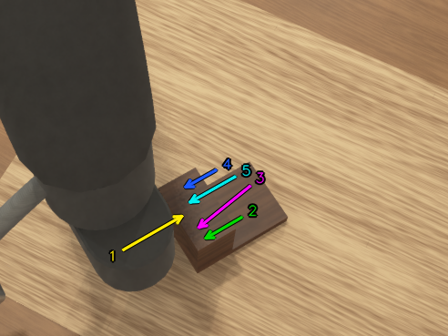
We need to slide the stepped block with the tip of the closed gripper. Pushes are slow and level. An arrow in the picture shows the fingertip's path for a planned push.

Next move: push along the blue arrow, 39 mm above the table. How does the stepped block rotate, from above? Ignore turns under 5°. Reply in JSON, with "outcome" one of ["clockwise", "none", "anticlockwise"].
{"outcome": "anticlockwise"}
